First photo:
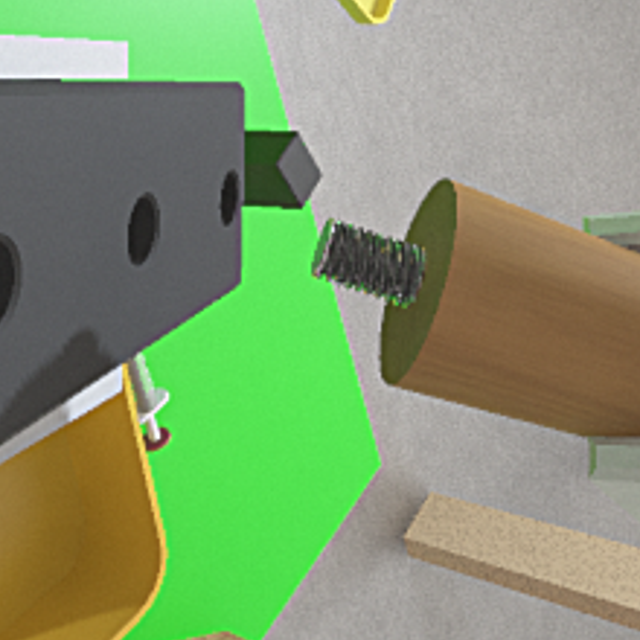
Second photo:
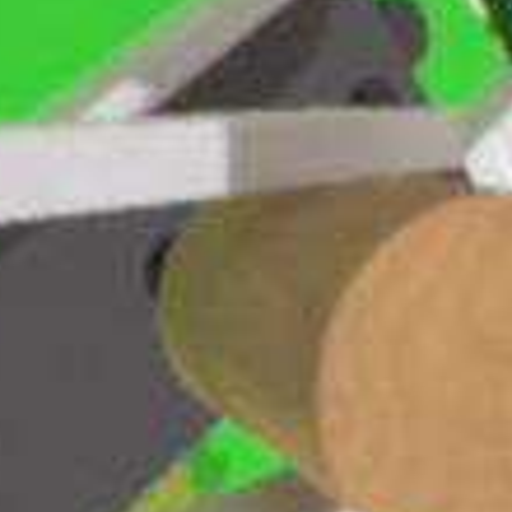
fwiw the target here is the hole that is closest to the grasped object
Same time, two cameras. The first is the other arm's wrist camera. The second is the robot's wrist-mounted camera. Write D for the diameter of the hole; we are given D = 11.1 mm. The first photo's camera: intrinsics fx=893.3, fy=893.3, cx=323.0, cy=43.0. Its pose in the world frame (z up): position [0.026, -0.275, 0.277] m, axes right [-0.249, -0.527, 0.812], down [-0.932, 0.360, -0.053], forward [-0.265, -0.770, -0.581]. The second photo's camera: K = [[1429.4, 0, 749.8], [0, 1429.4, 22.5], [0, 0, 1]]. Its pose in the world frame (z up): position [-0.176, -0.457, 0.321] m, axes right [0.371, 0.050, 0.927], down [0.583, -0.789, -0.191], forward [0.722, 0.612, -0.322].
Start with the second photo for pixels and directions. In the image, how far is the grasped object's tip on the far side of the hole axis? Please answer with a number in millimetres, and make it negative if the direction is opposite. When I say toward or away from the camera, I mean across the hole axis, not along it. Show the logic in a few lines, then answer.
The second photo: tip at [282, 288], hole at [184, 269]
The first photo: tip at [320, 246], hole at [144, 231]
Let g be the gap along the axis, d the offset away from the second photo's camera, and s the offset downward in the second photo
s ≈ 0.5 mm
In the second photo it looks 12.8 mm out along the axis: 0.5 g + 0.87 d = 12.8
In the first photo it looks 26.9 mm out along the axis: 0.91 g - 0.33 d + 0.25 s = 26.9
Solving: g = 28.8 mm, d = -1.8 mm
So: -1.8
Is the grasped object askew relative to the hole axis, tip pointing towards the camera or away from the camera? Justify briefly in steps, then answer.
If it were straight, the grasped object would be seen about 33° from end-on
It's seen about 8° from end-on
Its back end leans 33 - 8 = 25° towards the camera, so its tip points away from the camera
So: away
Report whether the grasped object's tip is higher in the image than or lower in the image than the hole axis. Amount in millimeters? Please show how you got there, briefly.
Tip at [282, 288], hole at [184, 269]
Gap along the axis ≈ 28.7 mm
Pushed straight in, it lands at [172, 271]
Its miss has a component of 3.8 px down in the image
Scale that way ≈ 6.97 px/mm
Offset = 3.8 / 6.97 = 0.5 mm
So: lower, 0.5 mm
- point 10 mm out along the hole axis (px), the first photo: [203, 234]
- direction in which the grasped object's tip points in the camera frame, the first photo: [-0.94, -0.33, -0.08]
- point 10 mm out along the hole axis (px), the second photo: [220, 274]
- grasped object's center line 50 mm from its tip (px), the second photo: [345, 313]
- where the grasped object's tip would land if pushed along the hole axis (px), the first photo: [148, 235]
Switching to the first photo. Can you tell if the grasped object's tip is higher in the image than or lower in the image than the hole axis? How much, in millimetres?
lower, 0.7 mm
